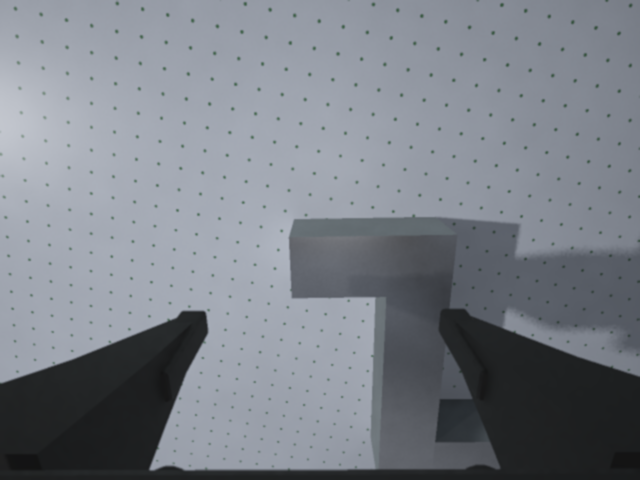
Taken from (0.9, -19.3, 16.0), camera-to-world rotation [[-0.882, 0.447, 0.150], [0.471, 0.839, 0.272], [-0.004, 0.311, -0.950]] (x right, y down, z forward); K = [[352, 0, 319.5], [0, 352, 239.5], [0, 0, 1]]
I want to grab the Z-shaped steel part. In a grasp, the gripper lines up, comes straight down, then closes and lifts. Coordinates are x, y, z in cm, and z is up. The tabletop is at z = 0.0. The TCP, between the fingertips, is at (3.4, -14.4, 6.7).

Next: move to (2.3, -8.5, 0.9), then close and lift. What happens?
It's held firmly, and lifts cleanly.

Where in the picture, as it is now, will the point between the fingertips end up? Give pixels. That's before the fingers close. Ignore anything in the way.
(397, 341)

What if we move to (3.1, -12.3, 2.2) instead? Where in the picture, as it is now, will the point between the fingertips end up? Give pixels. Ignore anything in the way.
(351, 299)
